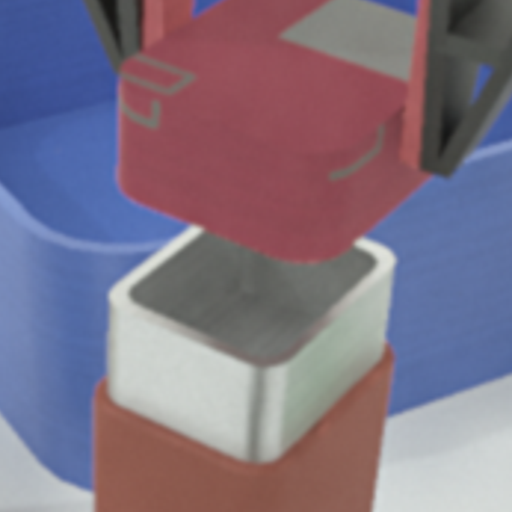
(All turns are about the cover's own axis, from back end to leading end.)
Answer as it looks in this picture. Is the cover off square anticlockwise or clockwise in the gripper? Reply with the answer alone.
clockwise
